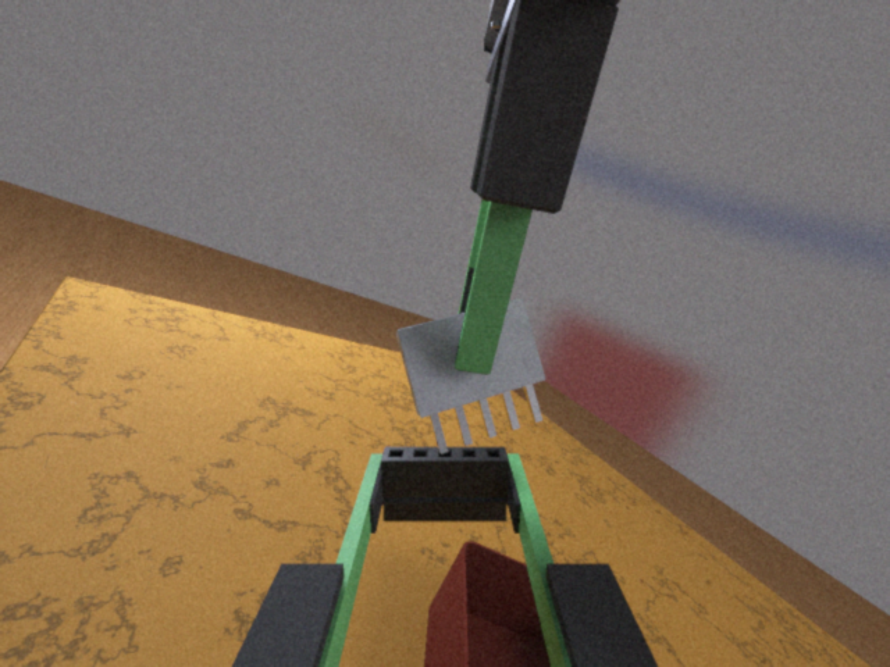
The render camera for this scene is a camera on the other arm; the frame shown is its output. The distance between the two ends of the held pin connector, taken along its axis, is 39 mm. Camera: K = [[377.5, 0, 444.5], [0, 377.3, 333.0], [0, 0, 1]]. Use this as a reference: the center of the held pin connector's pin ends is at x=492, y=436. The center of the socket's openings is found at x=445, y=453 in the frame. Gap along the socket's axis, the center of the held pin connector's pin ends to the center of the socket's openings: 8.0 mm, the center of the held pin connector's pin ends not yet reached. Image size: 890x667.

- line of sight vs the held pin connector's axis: 76.3°
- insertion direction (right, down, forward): [0.00, 0.98, 0.22]
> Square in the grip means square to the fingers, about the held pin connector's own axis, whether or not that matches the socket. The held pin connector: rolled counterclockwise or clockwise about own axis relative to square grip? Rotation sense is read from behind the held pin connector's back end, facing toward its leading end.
counterclockwise
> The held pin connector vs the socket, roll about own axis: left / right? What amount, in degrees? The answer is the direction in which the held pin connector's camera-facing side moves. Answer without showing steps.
13.4° right
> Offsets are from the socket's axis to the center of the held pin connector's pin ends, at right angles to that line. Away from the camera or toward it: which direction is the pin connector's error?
Toward the camera.
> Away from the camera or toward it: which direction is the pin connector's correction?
Away from the camera.
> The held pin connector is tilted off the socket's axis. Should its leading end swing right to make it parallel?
no
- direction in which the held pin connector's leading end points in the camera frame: [0.26, 0.96, -0.05]
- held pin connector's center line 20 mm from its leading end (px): x=475, y=374
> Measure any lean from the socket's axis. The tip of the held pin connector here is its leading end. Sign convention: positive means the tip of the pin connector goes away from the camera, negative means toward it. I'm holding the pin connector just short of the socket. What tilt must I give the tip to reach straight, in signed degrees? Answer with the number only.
14.6
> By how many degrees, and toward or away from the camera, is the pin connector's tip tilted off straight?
14.6 degrees, toward the camera.
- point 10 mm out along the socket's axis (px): x=445, y=425
